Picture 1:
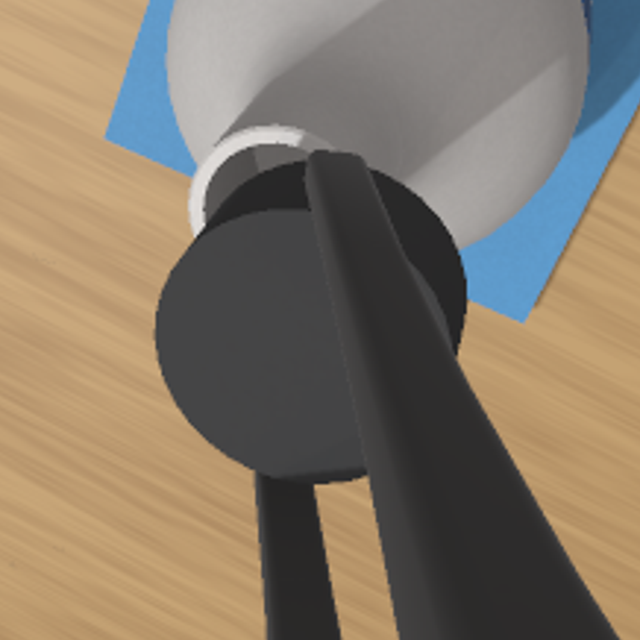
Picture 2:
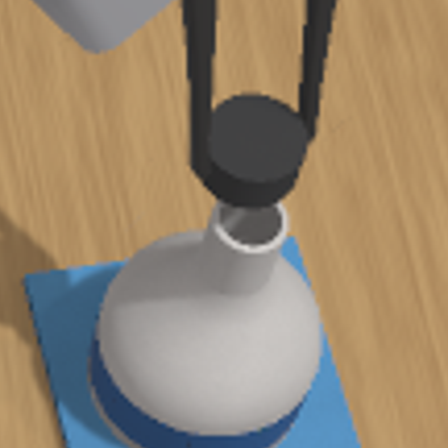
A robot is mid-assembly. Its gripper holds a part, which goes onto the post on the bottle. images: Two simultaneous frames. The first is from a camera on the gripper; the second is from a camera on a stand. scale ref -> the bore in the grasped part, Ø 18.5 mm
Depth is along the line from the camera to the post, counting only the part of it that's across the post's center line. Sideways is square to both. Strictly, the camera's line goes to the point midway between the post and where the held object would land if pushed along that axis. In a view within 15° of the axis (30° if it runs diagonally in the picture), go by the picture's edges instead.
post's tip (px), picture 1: [277, 216]
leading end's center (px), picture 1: [328, 288]
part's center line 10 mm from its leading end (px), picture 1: [303, 342]
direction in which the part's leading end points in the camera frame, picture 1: [0.27, -0.35, 0.90]
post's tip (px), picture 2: [250, 218]
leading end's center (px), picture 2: [246, 165]
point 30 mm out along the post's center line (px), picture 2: [276, 145]
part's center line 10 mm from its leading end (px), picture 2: [254, 141]
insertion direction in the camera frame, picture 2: [0.02, 0.48, 0.88]
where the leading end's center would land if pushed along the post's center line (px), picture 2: [237, 193]
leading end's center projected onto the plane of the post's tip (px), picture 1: [353, 236]
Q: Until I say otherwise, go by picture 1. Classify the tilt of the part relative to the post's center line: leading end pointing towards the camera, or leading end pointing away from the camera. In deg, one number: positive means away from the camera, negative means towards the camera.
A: 0.9
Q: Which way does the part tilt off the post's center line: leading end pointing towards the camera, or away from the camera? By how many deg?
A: away, 0.9°
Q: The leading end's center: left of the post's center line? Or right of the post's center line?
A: right
